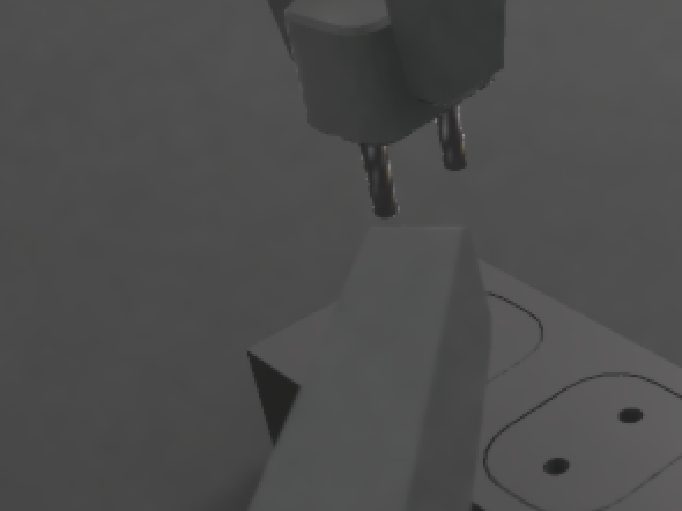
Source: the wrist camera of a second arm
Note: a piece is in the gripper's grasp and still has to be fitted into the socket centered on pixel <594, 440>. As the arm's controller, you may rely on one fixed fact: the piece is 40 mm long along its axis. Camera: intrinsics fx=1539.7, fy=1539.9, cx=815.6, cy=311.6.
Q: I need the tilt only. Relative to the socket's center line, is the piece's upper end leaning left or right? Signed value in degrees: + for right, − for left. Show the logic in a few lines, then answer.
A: Tip at (422, 189)
30 mm back along its center line: (394, 41)
If it were straight, that would be at (395, 41)
The difference has a component of 0.6 px left
At about 5.92 px/mm, that's 0.6 / 5.92 = 0.1 mm
Its upper end leans asin(0.1 / 30) = 0° that way
Answer: 0
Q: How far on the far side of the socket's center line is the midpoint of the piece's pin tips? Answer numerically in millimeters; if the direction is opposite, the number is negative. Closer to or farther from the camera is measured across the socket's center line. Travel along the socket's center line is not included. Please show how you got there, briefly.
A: Tip at (422, 189), socket at (594, 440)
Gap along the axis ≈ 40.5 mm
Pushed straight in, it lands at (454, 363)
Its miss has a component of 98.3 px away from the camera
Scale that way ≈ 3.17 px/mm
Offset = 98.3 / 3.17 = 31.0 mm
Answer: 31.0
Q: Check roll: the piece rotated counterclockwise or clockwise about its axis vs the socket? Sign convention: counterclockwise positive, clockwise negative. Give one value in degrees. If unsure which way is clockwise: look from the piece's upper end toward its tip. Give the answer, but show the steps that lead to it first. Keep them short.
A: Across its tip, its midline runs from (378, 218) to (463, 162)
Matched to the socket, that would run from (370, 215) to (471, 165)
So it's rolled about 10° counterclockwise
Answer: 10
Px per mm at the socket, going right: 5.4
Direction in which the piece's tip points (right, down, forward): [0.01, 0.82, 0.58]
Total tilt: 0°
